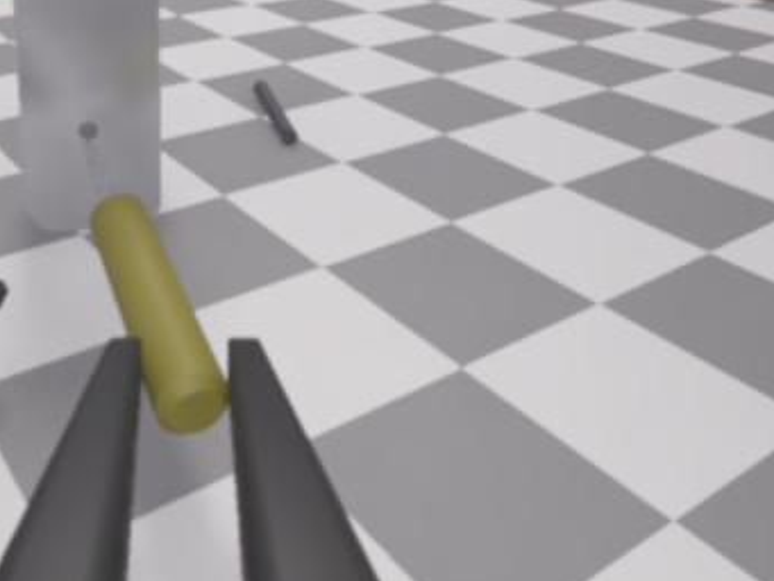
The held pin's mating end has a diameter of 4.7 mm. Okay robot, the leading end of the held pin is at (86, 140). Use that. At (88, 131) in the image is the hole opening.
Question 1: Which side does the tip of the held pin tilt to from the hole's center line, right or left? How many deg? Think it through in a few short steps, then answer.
Tip at (86, 140)
50 mm back along its center line: (132, 254)
If it were straight, that would be at (75, 237)
The difference has a component of 59.3 px right
At about 4.85 px/mm, that's 59.3 / 4.85 = 12.2 mm
Its rear end leans asin(12.2 / 50) = 14° that way, so its tip points left
Final answer: left, 14°
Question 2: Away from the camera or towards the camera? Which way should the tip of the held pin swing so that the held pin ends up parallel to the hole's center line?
away
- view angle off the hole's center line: 23°
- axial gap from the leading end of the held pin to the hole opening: 6.4 mm
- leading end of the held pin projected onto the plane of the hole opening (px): (88, 131)
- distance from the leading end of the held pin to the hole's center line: 0.0 mm
